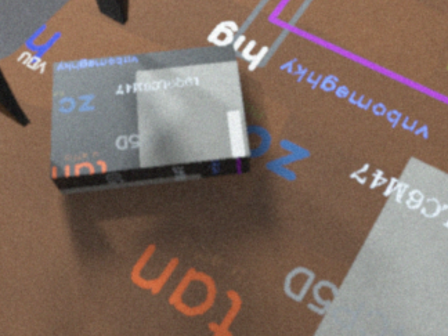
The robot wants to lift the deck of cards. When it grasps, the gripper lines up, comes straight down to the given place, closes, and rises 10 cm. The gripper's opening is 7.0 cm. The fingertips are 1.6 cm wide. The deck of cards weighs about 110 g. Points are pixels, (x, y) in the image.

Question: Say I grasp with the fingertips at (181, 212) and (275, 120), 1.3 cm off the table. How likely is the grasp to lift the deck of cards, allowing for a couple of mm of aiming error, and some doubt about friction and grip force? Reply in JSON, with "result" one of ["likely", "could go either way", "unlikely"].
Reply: {"result": "unlikely"}
